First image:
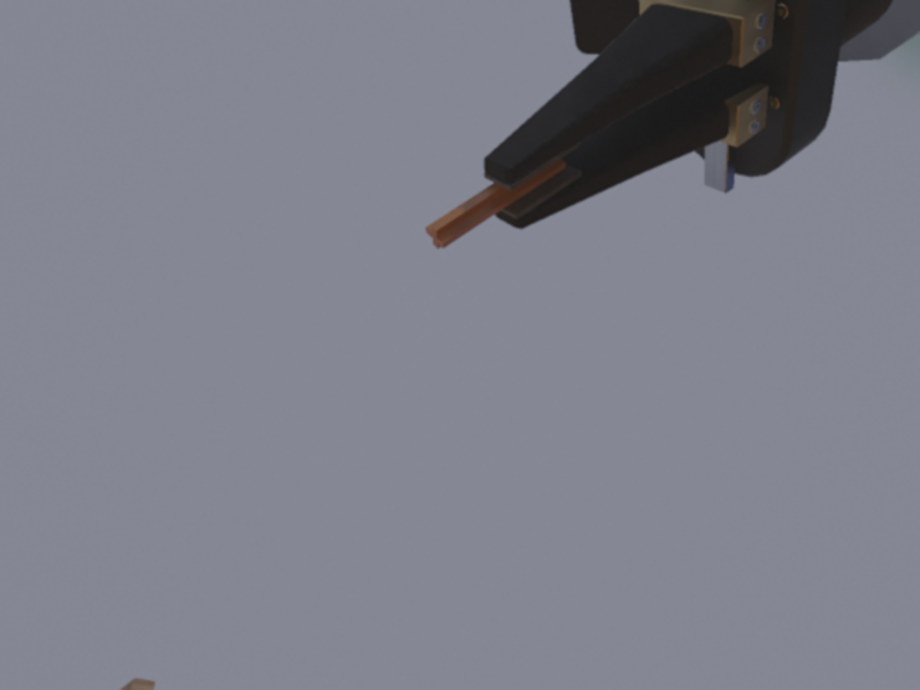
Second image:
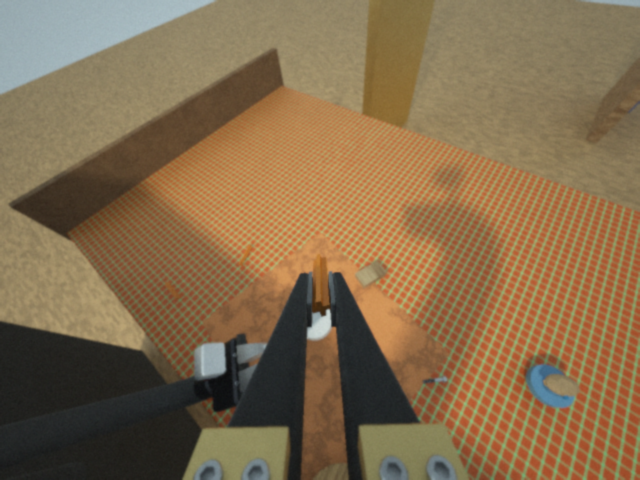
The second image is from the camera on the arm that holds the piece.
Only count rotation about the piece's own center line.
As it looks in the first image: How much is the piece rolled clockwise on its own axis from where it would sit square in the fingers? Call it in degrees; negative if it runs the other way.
17
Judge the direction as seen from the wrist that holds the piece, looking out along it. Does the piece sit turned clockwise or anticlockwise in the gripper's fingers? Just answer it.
anticlockwise
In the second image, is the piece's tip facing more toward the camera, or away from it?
away
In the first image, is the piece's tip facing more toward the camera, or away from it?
toward
